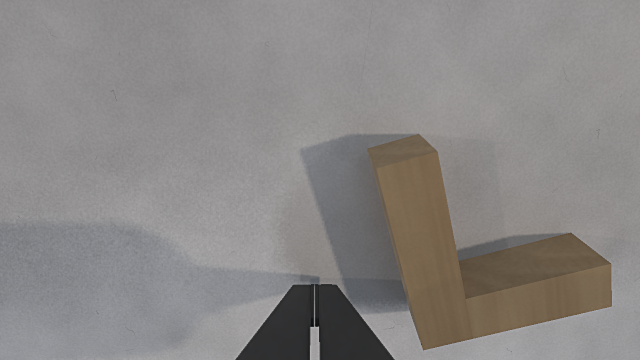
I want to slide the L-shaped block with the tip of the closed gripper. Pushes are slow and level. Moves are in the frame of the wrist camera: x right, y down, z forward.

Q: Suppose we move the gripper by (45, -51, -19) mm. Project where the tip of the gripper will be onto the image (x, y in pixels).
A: (447, 151)

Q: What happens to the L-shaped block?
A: It slides, and turns clockwise by about 40° (seen from above).

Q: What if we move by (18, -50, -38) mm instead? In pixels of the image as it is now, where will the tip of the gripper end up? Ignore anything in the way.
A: (375, 148)
